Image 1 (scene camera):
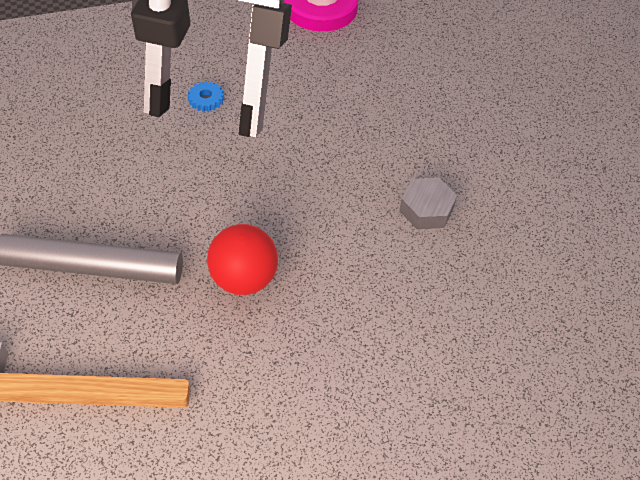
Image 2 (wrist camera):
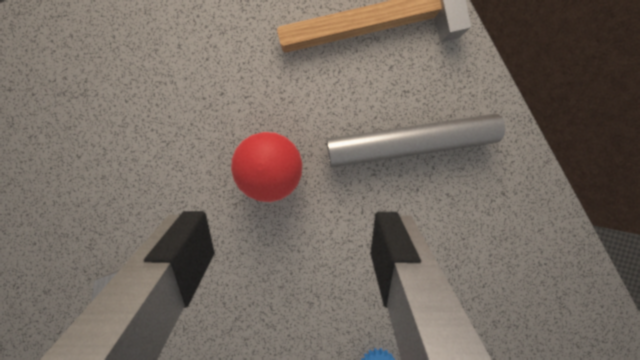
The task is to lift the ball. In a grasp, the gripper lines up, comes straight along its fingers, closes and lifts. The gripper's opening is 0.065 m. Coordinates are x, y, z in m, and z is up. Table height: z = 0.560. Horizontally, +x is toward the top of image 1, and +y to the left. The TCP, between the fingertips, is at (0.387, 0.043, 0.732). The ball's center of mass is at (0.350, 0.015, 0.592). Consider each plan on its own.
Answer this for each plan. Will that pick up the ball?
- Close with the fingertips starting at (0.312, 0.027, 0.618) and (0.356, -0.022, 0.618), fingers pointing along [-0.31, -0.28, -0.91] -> No.
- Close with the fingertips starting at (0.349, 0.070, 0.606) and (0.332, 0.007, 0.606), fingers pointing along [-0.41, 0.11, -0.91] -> No.
